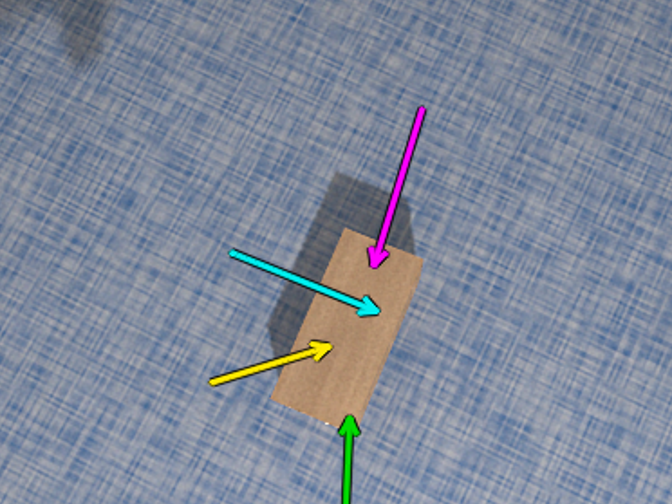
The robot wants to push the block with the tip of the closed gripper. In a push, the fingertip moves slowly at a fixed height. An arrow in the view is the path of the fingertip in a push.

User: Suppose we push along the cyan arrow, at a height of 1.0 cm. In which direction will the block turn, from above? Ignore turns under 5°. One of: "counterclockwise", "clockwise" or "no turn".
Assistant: clockwise
